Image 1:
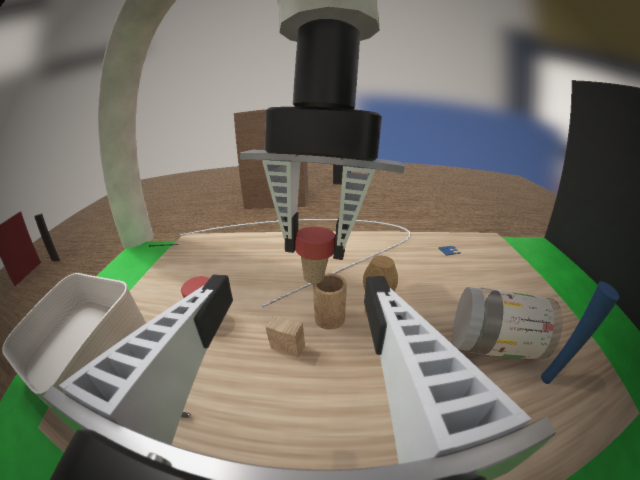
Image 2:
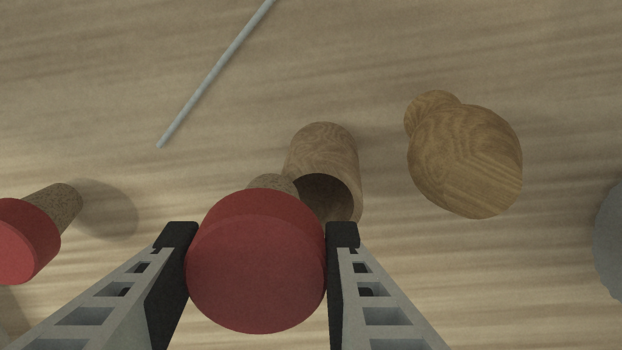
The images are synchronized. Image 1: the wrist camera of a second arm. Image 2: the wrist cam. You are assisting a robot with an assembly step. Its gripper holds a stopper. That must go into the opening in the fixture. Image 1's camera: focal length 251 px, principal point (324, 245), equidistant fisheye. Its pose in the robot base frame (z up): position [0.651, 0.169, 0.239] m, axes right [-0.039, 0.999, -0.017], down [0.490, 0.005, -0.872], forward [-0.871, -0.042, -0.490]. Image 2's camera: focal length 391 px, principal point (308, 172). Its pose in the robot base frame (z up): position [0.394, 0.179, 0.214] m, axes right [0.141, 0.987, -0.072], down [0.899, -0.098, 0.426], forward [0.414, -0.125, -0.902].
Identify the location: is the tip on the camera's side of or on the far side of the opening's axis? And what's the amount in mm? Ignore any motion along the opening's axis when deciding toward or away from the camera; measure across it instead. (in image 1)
6.7 mm to the far side
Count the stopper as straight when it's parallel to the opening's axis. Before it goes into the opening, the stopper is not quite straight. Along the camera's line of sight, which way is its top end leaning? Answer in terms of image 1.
Away from the camera
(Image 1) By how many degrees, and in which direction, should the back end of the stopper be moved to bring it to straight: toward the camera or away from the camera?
3°, toward the camera
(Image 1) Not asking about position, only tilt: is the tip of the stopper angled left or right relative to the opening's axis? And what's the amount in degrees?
5 deg left
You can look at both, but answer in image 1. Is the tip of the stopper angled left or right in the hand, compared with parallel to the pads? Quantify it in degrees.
0 deg
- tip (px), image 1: (313, 277)
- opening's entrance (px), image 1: (329, 283)
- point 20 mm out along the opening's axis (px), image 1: (329, 266)
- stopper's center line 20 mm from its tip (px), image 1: (314, 260)
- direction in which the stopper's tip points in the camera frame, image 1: [-0.07, 0.89, 0.45]
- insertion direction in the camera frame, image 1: [0.02, 0.87, 0.49]
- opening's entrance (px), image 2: (318, 205)
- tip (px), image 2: (271, 198)
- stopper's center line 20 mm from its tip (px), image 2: (266, 226)
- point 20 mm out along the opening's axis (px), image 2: (314, 237)
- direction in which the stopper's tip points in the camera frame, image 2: [0.00, -0.37, 0.93]
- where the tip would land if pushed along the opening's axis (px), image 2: (272, 195)
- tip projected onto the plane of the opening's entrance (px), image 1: (313, 279)
